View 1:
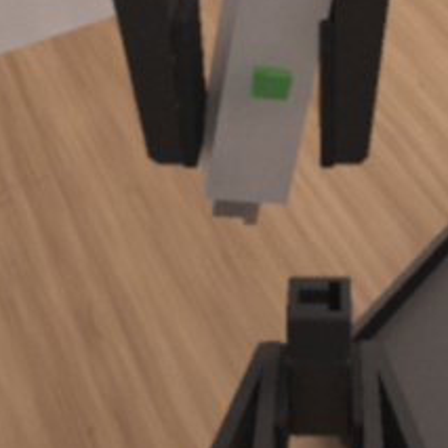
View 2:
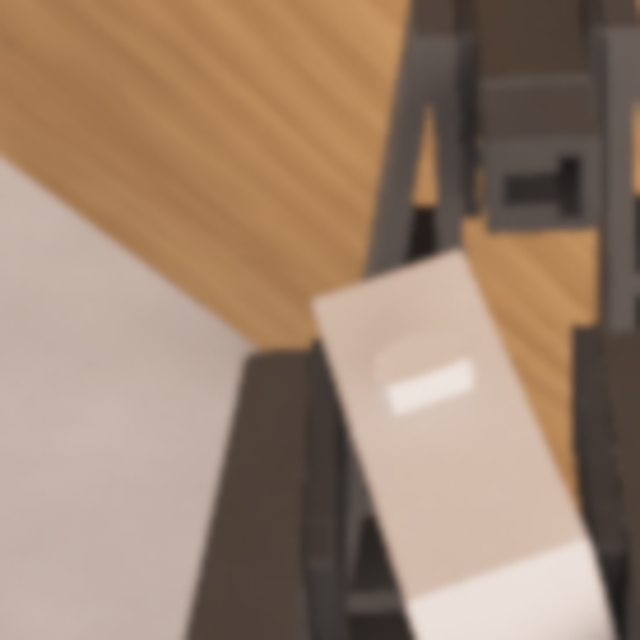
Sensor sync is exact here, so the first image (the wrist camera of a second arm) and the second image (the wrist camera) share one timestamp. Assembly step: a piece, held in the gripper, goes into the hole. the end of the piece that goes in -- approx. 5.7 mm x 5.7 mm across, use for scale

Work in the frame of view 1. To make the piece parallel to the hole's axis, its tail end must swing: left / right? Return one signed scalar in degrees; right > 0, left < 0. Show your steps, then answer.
Leading end at (232, 212)
20 mm back along its center line: (258, 76)
If it were straight, that would be at (224, 79)
The difference has a component of 34.1 px right
At about 8.11 px/mm, that's 34.1 / 8.11 = 4.2 mm
Its tail end leans asin(4.2 / 20) = 12° that way, so its leading end points left
=> -12

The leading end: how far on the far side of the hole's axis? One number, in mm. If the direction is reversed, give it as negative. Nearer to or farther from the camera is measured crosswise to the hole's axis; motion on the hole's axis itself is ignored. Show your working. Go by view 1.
View 1: leading end at (232, 212), hole at (319, 295)
View 2: leading end at (393, 308), hole at (543, 189)
Let g be the gap along the axis, d the offset away from view 1's camera, and s the offset to the right in view 1
s ≈ -11.4 mm
In view 1 it looks 10.9 mm out along the axis: 0.75 g + 0.66 d + 0.04 s = 10.9
In view 2 it looks 7.2 mm out along the axis: 0.61 g - 0.79 d = 7.2
Solving: g = 13.8 mm, d = 1.5 mm
=> +1.5

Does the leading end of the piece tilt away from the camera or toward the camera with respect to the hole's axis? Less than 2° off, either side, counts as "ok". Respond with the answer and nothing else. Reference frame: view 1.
toward

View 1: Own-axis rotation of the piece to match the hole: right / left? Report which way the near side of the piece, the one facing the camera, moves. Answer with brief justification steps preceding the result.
Across its leading end, its midline runs from (211, 210) to (253, 214)
Matched to the hole, that would run from (211, 208) to (253, 216)
So it's rolled about 10° right
=> left

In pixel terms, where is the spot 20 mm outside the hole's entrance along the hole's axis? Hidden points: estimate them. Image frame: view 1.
(318, 175)

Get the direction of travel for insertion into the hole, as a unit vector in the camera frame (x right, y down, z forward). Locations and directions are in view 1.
[0.00, 0.89, 0.46]

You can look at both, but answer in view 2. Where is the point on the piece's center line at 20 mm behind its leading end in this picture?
(459, 487)

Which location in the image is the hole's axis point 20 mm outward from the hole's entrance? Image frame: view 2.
(562, 366)

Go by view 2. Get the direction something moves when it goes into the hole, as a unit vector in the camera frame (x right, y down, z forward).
[-0.06, -0.57, 0.82]

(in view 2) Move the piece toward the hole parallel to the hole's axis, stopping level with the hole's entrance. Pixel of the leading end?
(392, 190)

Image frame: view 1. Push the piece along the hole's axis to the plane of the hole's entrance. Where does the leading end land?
(237, 292)

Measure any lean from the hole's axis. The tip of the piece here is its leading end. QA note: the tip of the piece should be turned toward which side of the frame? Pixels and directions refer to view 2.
Right

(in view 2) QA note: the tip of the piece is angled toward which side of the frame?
Left

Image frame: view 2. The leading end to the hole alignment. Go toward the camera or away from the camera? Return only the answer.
away

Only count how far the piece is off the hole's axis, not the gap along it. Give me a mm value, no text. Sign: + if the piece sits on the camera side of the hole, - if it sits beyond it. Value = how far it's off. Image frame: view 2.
0.8
